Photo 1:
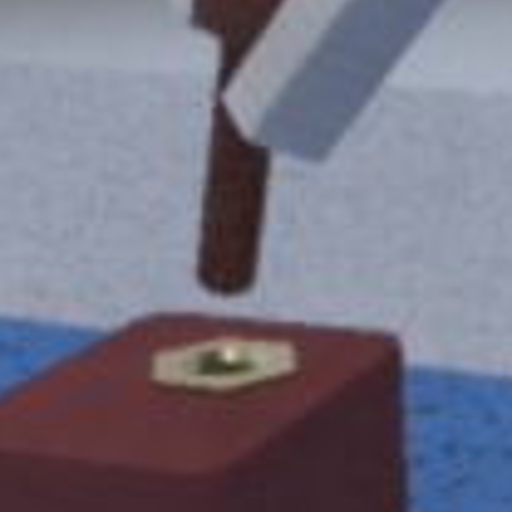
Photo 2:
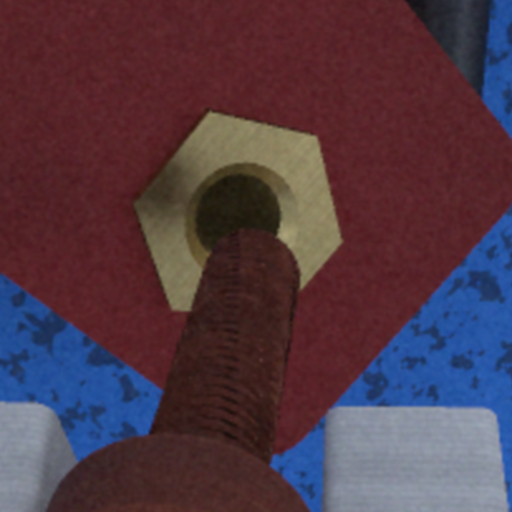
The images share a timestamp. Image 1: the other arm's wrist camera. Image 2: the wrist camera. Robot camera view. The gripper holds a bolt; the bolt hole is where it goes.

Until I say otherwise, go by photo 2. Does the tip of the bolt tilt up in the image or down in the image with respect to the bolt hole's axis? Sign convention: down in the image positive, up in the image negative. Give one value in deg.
-1
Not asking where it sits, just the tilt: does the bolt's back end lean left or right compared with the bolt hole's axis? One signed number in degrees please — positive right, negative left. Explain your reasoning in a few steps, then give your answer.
Tip at (253, 273)
30 mm back along its center line: (207, 459)
If it were straight, that would be at (406, 433)
The difference has a component of 188.0 px left
At about 15.23 px/mm, that's 188.0 / 15.23 = 12.3 mm
Its back end leans asin(12.3 / 30) = 24° that way, so its tip points right
=> -24
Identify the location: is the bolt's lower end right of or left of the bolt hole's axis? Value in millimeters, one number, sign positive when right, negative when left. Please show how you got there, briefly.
Tip at (253, 273), bolt hole at (243, 224)
Gap along the axis ≈ 12.2 mm
Pushed straight in, it lands at (210, 228)
Its miss has a component of 32.9 px left
Scale that way ≈ 10.56 px/mm
Offset = 32.9 / 10.56 = 3.1 mm
=> -3.1
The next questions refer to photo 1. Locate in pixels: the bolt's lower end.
(225, 278)
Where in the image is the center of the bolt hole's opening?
(223, 362)
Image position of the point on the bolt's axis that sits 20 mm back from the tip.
(240, 151)
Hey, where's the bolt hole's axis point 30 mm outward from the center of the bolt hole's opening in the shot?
(210, 138)
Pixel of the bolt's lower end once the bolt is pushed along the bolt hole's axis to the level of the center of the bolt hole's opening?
(230, 369)
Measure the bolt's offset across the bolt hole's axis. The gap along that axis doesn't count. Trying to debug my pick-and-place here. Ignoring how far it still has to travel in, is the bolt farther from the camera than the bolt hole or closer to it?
Closer
